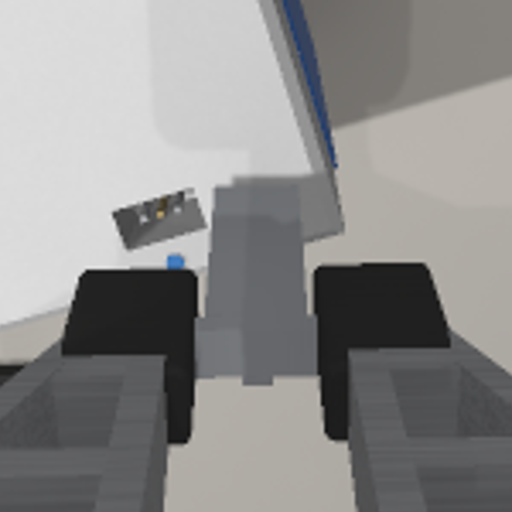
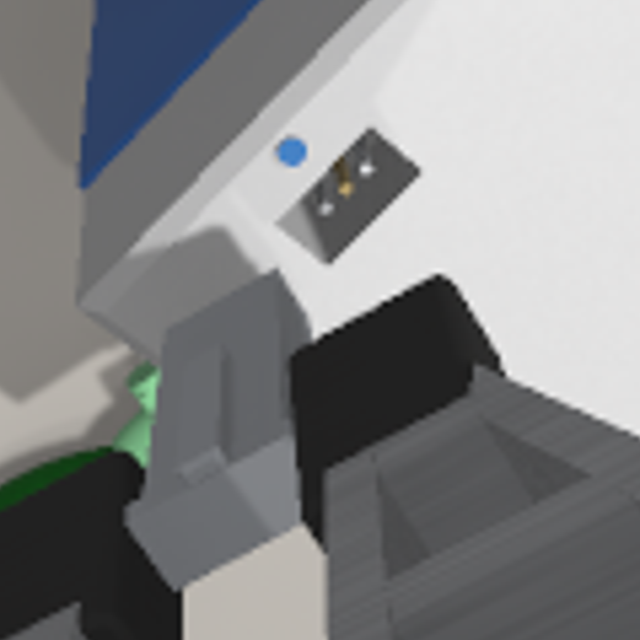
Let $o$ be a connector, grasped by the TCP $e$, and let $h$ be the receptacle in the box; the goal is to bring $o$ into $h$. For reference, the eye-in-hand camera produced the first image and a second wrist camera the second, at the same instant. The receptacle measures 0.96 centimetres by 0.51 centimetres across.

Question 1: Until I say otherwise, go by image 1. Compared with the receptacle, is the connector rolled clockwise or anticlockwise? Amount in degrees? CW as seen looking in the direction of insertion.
clockwise, 17 deg
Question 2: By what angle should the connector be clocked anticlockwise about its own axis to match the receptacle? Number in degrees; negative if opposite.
17
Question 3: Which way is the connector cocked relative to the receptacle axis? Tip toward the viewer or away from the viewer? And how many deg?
toward, 6 deg
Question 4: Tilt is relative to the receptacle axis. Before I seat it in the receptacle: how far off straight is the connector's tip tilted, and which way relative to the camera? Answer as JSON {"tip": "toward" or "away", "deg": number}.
{"tip": "toward", "deg": 6}
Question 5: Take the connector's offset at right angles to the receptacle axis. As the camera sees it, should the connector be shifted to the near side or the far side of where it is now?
the far side
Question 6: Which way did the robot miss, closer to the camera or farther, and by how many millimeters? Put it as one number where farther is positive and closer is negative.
-4.5 mm
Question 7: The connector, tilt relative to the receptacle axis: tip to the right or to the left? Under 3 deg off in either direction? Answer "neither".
neither
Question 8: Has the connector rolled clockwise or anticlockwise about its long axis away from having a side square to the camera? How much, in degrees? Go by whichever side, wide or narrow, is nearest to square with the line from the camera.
anticlockwise, 1 deg
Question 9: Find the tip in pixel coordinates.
(256, 202)
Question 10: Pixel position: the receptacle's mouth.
(159, 219)
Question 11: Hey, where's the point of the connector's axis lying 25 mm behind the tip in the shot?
(256, 340)
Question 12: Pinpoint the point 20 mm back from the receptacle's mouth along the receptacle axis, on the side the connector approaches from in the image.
(140, 303)
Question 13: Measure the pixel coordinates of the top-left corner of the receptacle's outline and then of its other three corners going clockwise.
(110, 211), (193, 187), (207, 228), (126, 251)
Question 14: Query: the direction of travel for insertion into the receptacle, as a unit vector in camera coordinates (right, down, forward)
[-0.01, -0.35, 0.94]
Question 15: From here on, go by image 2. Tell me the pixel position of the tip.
(237, 323)
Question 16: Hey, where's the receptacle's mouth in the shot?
(348, 198)
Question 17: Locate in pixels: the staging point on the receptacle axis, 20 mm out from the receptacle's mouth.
(386, 336)
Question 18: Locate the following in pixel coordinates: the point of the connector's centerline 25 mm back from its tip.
(232, 496)
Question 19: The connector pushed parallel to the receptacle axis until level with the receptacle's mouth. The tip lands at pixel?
(235, 306)
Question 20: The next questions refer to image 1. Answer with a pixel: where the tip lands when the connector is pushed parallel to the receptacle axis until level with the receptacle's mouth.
(256, 194)
